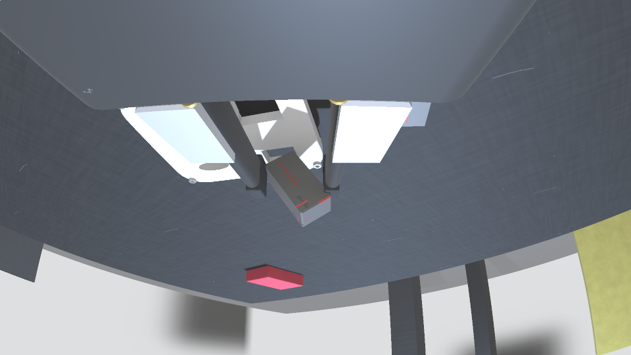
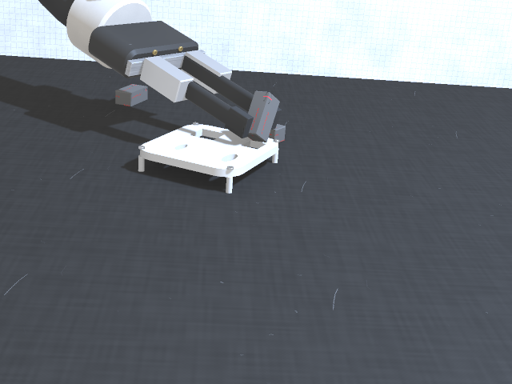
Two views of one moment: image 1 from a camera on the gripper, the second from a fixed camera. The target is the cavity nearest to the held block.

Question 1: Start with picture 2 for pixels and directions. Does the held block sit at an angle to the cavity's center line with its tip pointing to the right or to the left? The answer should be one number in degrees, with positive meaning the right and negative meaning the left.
-13

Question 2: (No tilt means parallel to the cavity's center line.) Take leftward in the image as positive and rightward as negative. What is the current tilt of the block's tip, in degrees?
13°

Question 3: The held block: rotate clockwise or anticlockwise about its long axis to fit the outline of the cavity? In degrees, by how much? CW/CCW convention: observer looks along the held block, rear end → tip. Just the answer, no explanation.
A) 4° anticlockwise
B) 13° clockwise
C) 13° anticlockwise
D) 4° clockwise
C

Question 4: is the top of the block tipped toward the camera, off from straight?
no

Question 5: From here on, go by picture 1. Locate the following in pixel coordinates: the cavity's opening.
(280, 156)

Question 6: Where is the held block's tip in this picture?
(279, 165)

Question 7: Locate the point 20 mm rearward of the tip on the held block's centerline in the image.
(297, 187)

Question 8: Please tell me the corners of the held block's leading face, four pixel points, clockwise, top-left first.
(265, 164), (291, 151), (293, 165), (268, 178)

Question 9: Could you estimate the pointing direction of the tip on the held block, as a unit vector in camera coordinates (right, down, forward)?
[-0.55, -0.64, 0.53]

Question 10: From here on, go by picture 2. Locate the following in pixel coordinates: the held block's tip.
(254, 137)

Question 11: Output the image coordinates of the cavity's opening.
(253, 144)

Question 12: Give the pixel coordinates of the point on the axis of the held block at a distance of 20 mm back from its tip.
(261, 116)

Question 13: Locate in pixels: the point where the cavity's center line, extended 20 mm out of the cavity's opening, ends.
(255, 121)

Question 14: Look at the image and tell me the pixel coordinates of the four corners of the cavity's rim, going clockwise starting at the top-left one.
(240, 145), (250, 139), (266, 143), (257, 148)

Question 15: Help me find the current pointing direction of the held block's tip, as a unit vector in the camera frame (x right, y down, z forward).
[-0.30, 0.94, -0.19]

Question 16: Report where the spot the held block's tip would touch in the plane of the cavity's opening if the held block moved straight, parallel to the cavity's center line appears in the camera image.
(253, 144)

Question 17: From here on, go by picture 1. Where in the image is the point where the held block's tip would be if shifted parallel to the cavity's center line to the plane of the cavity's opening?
(280, 156)
